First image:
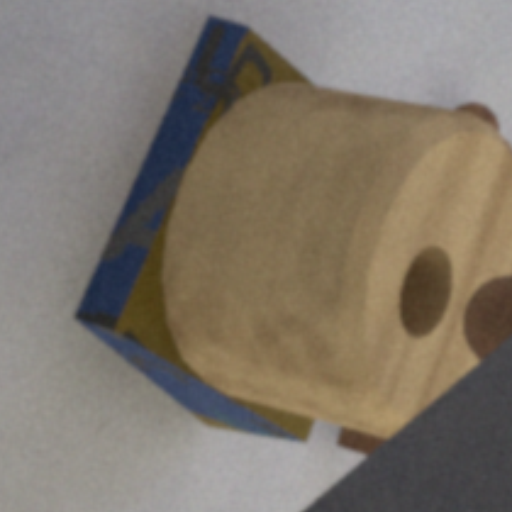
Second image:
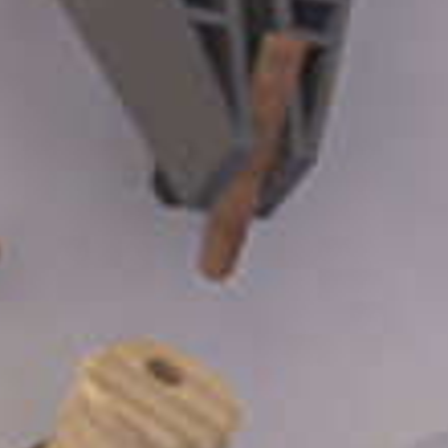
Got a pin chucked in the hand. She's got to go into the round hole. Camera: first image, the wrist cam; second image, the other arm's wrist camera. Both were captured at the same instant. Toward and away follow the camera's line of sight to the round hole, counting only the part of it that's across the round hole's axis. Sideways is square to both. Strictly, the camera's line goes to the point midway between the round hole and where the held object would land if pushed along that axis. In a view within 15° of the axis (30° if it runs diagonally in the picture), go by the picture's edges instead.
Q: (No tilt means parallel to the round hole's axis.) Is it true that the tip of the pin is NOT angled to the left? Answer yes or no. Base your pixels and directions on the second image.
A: yes
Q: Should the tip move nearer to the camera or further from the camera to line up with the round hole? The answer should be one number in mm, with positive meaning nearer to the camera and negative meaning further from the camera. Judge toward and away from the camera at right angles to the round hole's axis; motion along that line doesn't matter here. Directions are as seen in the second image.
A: 12
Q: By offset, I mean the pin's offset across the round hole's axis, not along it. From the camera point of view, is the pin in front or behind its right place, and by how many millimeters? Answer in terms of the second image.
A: Behind, 12 mm
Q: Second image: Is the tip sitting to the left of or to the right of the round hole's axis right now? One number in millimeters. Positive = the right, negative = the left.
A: 0
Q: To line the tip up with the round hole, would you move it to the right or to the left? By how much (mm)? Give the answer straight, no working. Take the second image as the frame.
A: 0 mm
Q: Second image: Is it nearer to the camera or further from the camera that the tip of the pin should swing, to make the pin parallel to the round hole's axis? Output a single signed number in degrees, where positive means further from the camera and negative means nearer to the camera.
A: 3
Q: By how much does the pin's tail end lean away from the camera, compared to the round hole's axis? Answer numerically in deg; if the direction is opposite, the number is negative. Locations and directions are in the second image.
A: 3
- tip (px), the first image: [473, 309]
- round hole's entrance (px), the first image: [426, 291]
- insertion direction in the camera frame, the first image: [-0.88, -0.12, 0.46]
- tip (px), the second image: [210, 278]
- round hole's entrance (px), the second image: [164, 372]
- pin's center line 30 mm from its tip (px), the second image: [269, 97]
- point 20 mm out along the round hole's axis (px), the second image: [217, 262]
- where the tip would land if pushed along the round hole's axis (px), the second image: [182, 337]
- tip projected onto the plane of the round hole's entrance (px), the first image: [331, 276]
